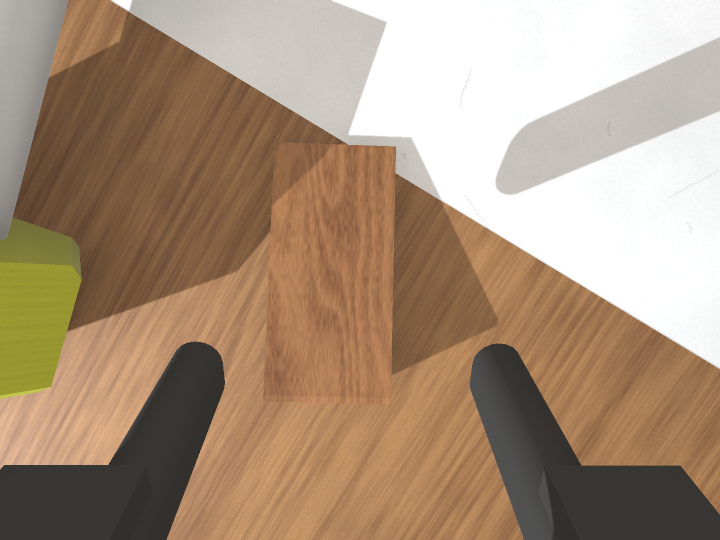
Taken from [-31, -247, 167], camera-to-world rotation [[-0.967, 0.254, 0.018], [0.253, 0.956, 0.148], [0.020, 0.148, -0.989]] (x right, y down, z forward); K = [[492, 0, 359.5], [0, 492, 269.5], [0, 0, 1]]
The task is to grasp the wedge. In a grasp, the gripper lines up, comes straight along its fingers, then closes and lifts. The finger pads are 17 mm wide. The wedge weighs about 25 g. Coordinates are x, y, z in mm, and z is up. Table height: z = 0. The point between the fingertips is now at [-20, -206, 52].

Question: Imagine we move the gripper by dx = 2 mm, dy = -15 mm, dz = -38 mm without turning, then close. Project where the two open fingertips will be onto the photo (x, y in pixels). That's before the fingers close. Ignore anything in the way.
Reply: [234, 286] and [423, 287]

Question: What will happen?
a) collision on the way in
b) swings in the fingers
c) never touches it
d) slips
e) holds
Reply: e
